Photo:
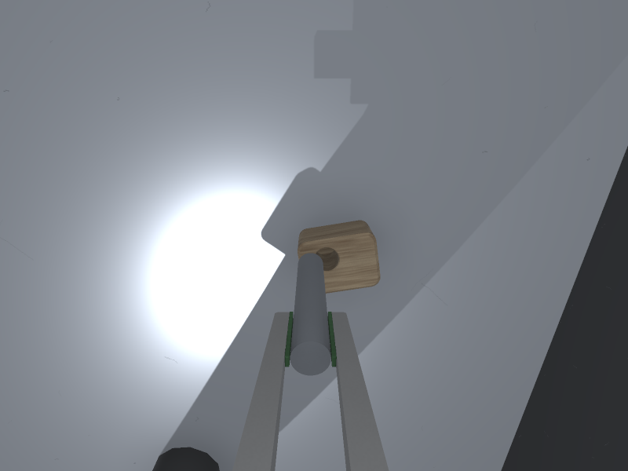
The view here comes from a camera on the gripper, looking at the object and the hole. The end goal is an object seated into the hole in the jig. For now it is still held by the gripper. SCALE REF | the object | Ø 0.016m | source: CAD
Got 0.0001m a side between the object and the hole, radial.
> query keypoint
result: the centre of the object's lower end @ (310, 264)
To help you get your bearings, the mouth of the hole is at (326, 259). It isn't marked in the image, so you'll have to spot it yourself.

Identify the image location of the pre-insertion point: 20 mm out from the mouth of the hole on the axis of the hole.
(328, 272)

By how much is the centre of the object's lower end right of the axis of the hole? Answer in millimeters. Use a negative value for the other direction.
-10.6

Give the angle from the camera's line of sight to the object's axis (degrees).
23.5

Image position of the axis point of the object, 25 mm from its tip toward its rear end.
(310, 282)

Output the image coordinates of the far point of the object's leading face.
(311, 276)

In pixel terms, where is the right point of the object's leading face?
(323, 263)

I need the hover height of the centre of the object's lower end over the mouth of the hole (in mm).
6.8

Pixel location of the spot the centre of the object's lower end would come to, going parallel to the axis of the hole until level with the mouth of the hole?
(310, 260)

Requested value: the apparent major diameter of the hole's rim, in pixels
25

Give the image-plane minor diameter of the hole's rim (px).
23
